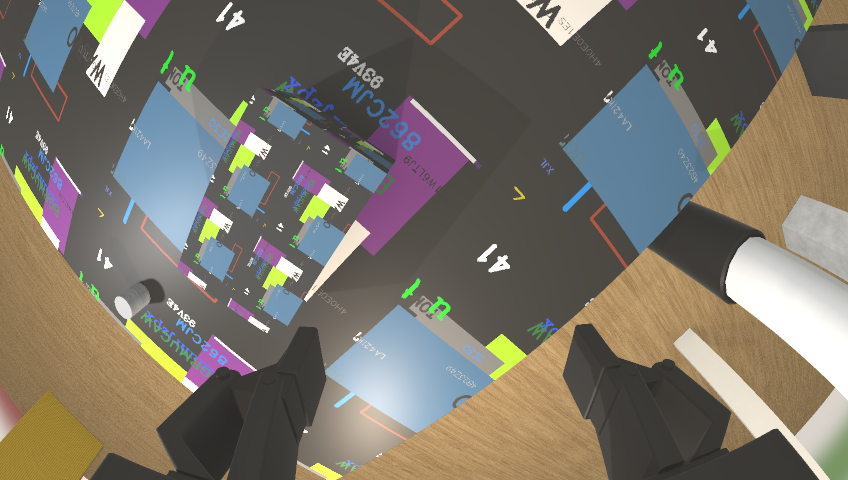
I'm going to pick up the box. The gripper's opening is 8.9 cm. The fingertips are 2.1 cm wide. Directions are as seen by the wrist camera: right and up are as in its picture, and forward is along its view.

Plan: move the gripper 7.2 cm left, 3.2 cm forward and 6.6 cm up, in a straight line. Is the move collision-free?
Yes.

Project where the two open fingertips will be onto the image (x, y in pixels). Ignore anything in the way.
[205, 188] and [380, 182]

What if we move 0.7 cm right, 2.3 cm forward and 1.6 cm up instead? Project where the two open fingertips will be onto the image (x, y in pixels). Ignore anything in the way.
[353, 299] and [564, 297]

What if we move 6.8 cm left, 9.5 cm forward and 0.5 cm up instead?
[264, 294] and [399, 298]

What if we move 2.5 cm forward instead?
[338, 336] and [546, 334]

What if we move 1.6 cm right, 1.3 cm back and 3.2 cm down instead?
[366, 453] and [609, 435]

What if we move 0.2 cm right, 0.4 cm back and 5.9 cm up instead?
[320, 184] and [580, 188]

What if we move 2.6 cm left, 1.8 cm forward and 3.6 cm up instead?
[272, 252] and [492, 253]

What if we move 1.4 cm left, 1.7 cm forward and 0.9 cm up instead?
[300, 319] and [520, 321]

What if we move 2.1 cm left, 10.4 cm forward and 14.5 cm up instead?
[340, 87] and [471, 87]
